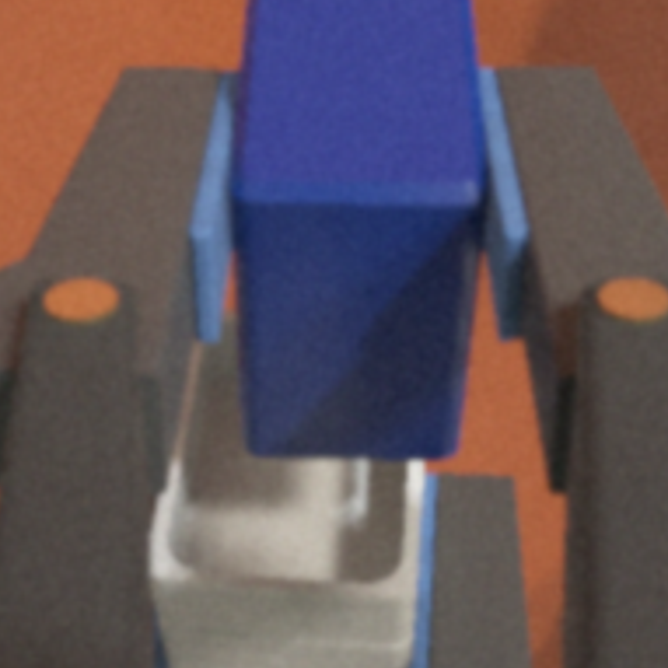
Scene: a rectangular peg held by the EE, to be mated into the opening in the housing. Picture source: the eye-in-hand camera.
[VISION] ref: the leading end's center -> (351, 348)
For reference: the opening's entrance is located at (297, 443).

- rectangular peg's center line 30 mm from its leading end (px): (358, 129)
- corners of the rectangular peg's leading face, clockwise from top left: (267, 249), (436, 251), (447, 457), (254, 455)
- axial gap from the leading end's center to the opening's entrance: 9.7 mm
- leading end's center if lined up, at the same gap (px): (295, 388)
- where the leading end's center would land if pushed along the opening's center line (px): (350, 404)
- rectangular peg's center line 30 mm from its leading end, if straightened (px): (353, 133)
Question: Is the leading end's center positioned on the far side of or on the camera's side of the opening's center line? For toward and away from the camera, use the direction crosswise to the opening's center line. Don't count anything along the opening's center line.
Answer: far side
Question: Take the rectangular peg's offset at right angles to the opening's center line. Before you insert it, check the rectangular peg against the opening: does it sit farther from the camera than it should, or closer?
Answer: Farther
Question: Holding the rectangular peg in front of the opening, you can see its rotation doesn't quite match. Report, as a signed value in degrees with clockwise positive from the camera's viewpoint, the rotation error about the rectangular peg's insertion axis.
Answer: -4 degrees
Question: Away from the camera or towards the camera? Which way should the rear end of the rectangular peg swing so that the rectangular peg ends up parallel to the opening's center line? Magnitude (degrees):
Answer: towards, 1°
